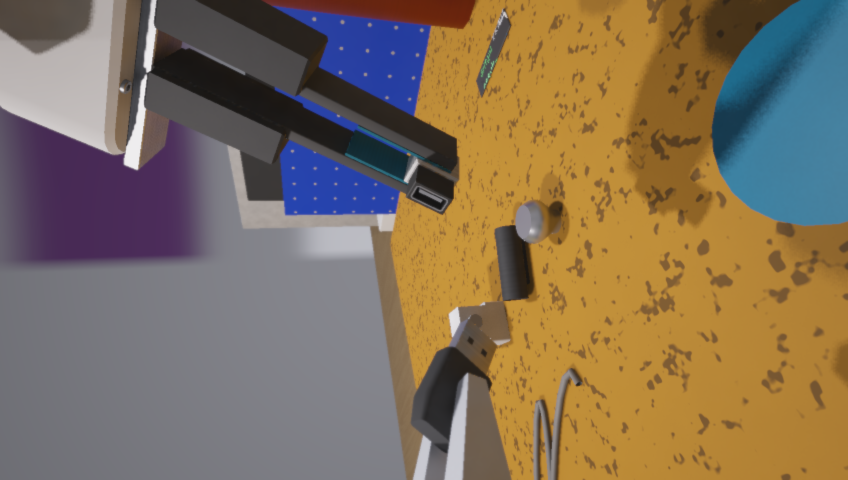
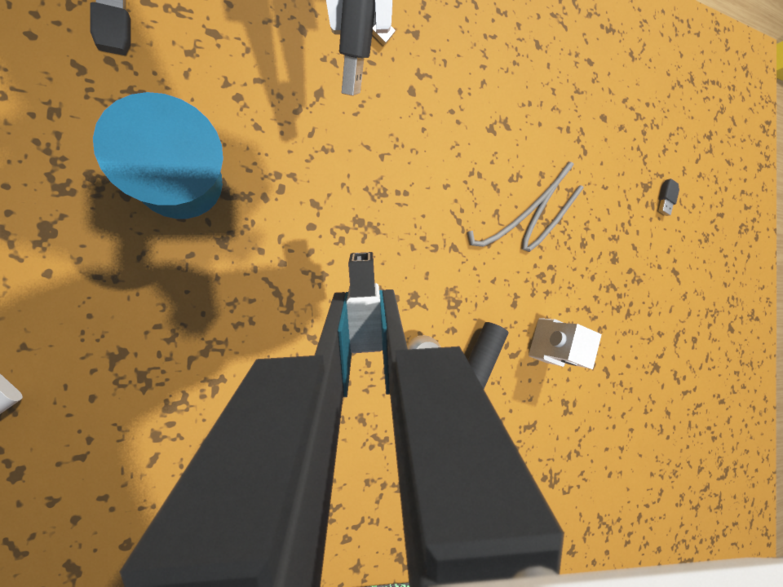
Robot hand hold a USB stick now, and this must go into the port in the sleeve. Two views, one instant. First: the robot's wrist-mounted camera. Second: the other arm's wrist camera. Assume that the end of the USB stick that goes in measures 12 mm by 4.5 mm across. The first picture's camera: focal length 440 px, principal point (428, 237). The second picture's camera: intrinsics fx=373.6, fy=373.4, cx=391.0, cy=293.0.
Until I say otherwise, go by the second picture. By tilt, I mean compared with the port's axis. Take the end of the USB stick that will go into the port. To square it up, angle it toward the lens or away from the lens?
Toward the lens
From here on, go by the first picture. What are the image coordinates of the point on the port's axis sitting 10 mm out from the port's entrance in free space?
(427, 213)
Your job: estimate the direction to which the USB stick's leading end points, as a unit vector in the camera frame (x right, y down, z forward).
[0.40, -0.58, 0.71]
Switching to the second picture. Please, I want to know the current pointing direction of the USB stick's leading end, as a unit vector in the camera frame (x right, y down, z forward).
[-0.17, 0.82, 0.55]
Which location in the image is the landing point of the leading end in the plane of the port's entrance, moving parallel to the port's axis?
(361, 246)
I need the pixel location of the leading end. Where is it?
(351, 93)
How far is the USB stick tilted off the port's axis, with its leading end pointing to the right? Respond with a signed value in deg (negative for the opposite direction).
-10
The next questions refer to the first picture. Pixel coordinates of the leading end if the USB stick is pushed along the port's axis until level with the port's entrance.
(474, 219)
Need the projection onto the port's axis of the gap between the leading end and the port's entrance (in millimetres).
57.6 mm
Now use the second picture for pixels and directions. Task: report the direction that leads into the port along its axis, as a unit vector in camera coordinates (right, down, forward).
[0.04, 0.95, 0.31]
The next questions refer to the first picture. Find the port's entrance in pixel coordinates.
(429, 198)
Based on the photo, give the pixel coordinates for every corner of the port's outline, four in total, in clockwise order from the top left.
(417, 186), (447, 200), (440, 210), (411, 196)
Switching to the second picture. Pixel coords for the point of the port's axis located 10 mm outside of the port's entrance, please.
(359, 229)
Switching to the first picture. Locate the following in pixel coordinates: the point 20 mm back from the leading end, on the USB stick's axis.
(454, 391)
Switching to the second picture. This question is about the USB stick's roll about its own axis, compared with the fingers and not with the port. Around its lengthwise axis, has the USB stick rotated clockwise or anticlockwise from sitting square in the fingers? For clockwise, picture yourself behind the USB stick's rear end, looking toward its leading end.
clockwise
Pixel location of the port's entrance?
(361, 256)
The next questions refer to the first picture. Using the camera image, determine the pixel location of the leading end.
(478, 334)
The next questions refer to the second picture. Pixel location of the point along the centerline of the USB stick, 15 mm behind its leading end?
(355, 45)
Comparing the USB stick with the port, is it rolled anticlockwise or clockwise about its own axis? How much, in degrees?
clockwise, 11°
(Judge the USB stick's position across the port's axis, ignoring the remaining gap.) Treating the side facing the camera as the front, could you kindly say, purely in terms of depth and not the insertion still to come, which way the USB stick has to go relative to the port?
Toward the front
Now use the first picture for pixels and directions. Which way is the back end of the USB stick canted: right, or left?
It's canted left.
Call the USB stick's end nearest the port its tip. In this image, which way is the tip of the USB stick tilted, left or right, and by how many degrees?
Right, 20 degrees
